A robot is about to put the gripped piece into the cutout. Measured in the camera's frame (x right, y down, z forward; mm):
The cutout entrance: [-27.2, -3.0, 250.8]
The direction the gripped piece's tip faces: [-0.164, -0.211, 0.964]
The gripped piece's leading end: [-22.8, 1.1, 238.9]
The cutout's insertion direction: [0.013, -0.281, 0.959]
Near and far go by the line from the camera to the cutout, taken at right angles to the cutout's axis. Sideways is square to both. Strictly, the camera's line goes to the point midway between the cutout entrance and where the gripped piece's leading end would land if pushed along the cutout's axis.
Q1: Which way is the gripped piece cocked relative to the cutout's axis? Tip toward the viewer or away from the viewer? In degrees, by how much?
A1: 8° away

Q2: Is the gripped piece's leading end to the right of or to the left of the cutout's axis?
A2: Right

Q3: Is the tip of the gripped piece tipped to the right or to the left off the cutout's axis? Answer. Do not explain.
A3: Left
